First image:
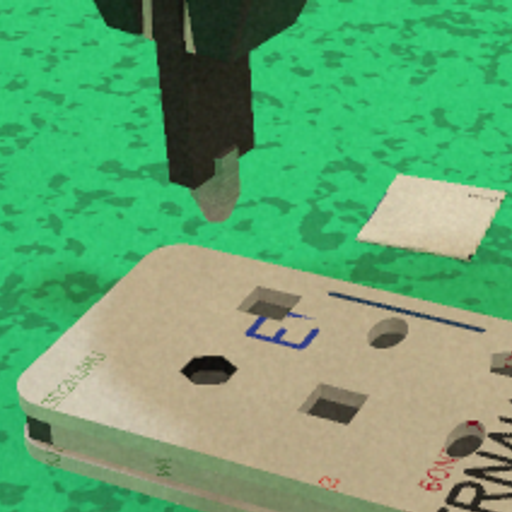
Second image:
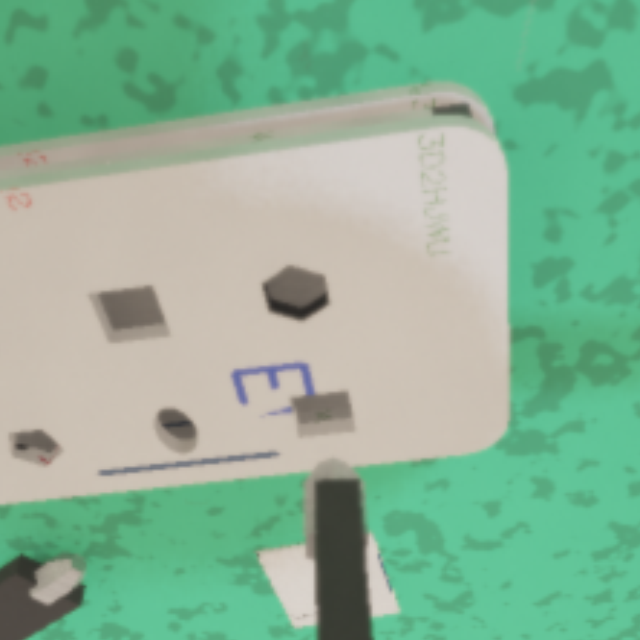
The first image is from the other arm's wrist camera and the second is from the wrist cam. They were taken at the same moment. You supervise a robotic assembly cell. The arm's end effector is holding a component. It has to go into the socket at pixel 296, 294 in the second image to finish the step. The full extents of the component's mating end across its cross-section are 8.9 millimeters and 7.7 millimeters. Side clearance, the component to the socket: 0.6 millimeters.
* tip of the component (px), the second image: (332, 468)
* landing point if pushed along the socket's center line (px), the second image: (329, 349)
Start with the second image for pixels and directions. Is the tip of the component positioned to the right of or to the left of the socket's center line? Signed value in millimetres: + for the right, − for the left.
+5.0
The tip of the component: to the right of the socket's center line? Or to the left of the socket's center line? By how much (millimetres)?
5.0 mm right
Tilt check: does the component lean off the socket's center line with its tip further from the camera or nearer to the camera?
further
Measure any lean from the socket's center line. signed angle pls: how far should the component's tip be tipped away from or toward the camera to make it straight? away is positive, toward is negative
-2°
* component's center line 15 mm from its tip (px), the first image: (210, 134)
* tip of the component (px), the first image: (217, 216)
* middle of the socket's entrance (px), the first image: (209, 370)
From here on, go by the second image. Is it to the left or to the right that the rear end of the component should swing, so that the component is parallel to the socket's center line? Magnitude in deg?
1 degree left
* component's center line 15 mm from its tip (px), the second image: (337, 560)
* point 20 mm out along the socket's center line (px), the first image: (204, 271)
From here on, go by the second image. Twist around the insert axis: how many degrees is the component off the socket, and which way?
9°, clockwise
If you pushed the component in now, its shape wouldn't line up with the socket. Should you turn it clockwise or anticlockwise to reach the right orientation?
Turn it anticlockwise.
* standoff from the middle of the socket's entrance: 24.0 mm
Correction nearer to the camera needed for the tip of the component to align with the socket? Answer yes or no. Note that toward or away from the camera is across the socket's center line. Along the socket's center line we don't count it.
yes
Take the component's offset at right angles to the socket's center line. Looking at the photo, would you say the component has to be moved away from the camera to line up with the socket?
No
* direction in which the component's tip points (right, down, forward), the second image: [-0.04, -0.65, 0.76]
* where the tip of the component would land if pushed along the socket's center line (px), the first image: (221, 335)
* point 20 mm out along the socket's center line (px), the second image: (294, 390)
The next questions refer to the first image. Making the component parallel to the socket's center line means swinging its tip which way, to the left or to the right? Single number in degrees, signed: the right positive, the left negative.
-2
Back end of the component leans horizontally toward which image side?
Left
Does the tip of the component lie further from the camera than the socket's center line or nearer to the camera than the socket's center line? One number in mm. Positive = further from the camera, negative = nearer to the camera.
+11.5
